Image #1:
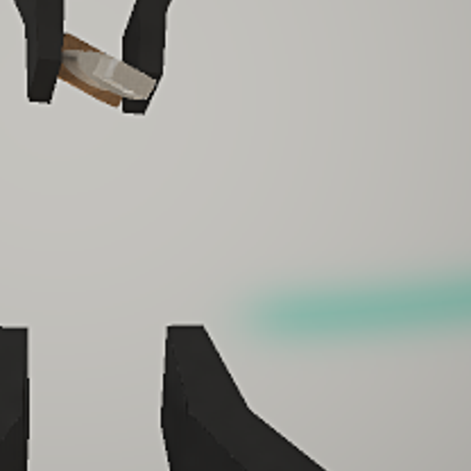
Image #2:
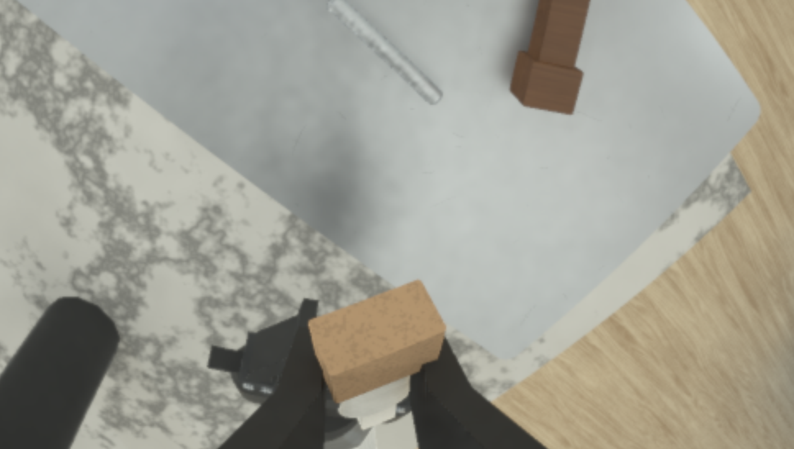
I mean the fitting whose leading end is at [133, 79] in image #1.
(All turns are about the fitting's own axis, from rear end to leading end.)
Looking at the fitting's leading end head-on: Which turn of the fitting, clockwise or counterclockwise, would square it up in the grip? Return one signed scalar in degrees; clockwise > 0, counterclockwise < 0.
-21
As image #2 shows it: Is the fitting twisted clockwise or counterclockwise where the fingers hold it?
Counterclockwise
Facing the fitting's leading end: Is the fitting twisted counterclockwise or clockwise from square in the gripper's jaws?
Clockwise
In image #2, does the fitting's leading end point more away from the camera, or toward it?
Away
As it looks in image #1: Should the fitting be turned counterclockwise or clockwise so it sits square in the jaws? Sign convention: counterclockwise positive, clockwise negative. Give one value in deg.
21
